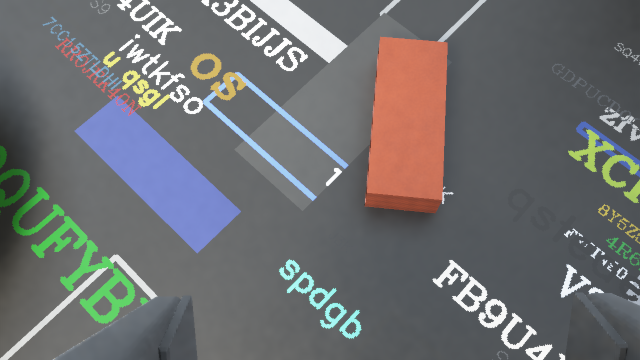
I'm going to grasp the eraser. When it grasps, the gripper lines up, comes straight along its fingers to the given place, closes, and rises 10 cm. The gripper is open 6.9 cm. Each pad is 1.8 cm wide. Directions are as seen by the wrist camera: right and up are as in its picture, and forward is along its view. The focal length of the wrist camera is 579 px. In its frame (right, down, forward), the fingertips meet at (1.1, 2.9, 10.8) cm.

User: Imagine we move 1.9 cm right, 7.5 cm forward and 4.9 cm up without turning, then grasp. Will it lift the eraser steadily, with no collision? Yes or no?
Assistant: Yes

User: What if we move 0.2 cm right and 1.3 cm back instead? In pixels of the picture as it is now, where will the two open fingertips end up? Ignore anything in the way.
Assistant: (188, 359) and (612, 356)

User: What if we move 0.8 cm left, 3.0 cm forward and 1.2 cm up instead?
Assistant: (189, 253) and (480, 250)

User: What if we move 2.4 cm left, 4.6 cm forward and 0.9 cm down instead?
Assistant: (144, 323) and (404, 321)

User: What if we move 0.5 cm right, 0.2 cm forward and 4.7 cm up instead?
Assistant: (224, 88) and (589, 84)

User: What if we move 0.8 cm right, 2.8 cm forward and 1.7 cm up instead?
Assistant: (255, 233) and (549, 230)
